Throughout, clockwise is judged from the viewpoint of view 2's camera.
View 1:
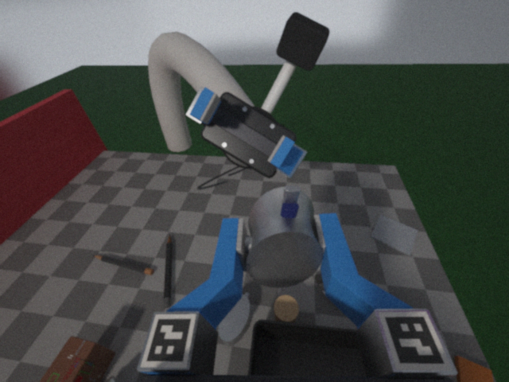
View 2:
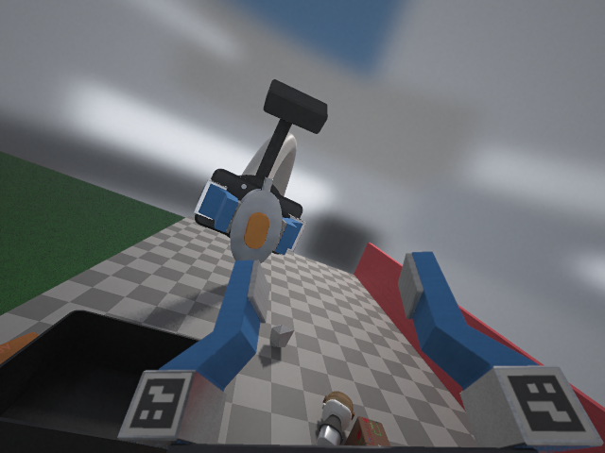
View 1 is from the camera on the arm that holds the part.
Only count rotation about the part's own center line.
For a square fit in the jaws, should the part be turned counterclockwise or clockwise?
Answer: Clockwise
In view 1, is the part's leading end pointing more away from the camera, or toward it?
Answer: Away
